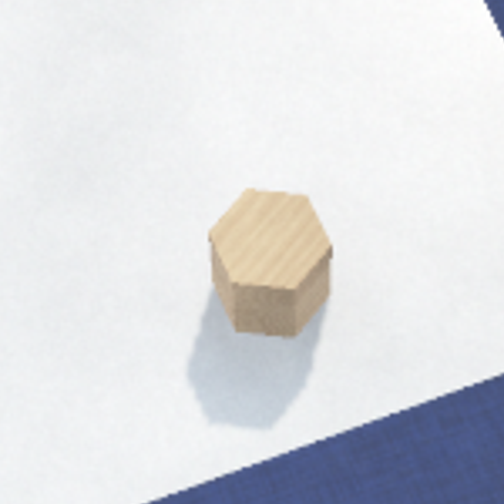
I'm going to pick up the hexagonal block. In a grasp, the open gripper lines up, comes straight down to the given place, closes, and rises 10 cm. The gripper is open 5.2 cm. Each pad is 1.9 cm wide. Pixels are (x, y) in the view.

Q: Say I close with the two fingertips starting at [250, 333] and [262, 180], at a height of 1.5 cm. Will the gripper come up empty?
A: No.
